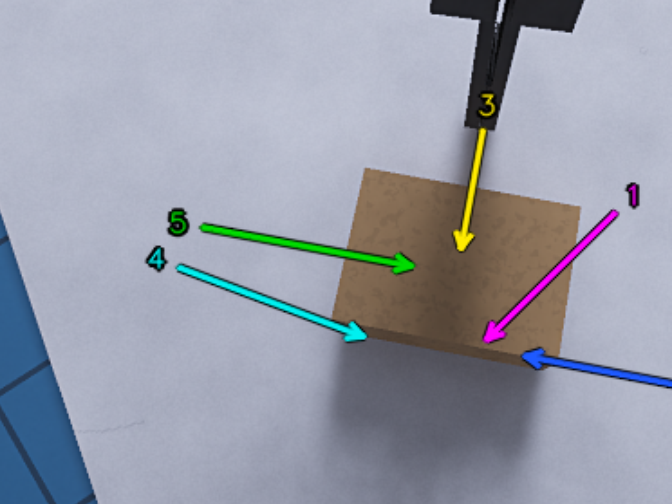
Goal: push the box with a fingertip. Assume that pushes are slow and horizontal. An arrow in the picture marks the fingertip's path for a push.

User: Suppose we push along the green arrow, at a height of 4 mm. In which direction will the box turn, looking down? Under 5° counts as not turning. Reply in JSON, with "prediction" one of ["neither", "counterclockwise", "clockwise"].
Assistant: {"prediction": "neither"}
